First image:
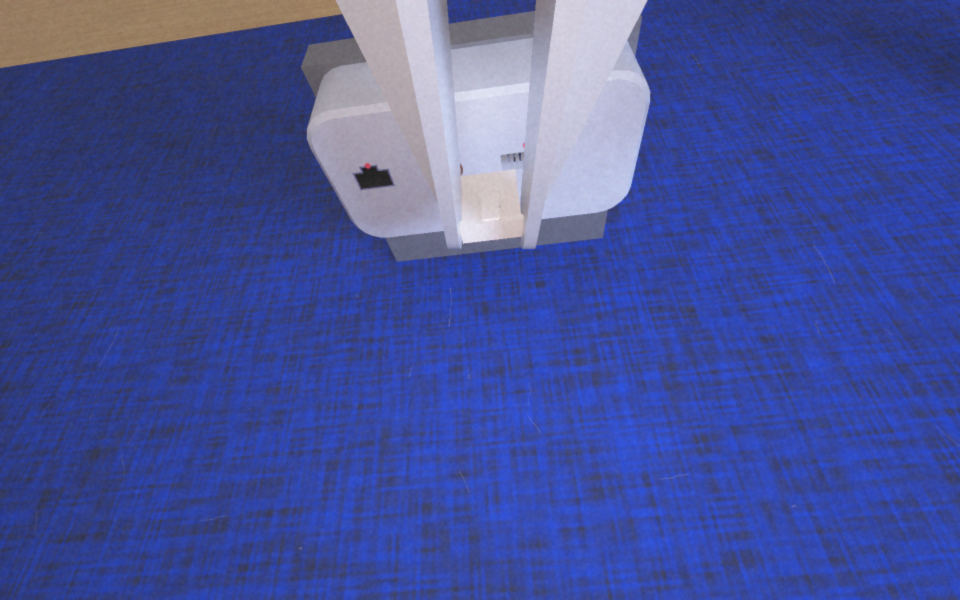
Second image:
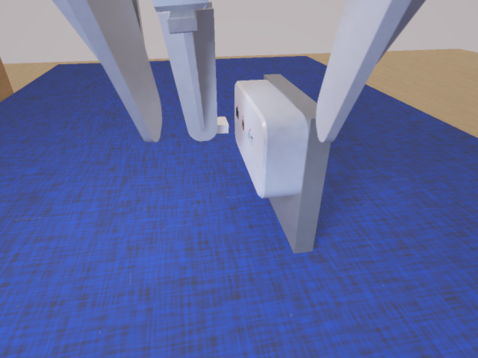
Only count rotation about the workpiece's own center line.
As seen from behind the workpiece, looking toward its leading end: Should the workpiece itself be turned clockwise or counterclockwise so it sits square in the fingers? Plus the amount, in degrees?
clockwise, 7°
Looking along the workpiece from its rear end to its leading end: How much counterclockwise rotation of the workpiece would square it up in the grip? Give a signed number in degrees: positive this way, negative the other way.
-7
